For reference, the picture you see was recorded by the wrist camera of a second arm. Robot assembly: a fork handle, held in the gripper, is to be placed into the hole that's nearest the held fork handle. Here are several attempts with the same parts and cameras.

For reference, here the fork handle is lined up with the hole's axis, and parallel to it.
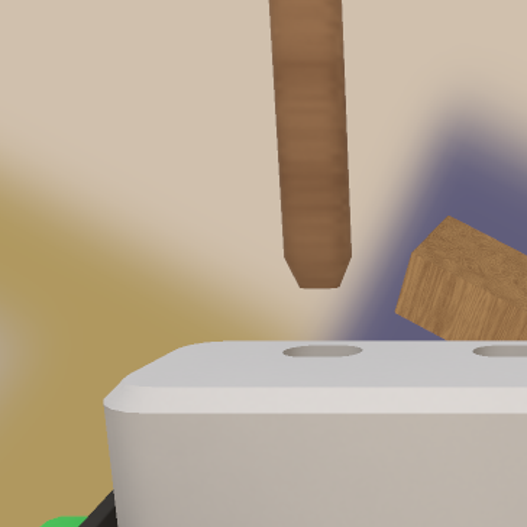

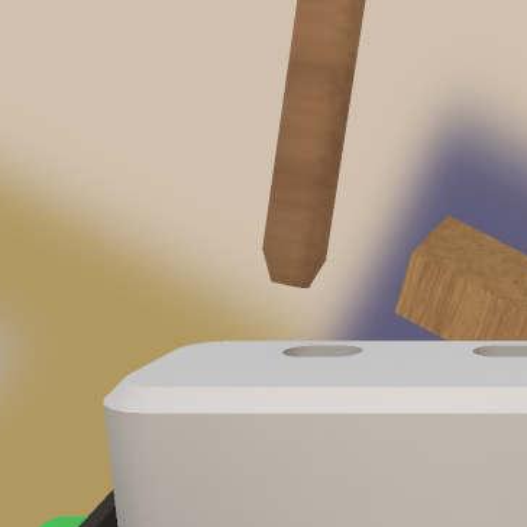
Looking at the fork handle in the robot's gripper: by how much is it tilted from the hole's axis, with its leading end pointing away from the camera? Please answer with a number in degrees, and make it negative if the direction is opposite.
-2
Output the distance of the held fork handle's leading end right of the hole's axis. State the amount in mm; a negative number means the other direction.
-4
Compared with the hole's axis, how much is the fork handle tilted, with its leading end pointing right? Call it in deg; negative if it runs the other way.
-11
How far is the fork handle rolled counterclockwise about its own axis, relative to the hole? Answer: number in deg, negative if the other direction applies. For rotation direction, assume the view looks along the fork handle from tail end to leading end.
-21
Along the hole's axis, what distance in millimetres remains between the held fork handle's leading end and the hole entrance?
9 mm
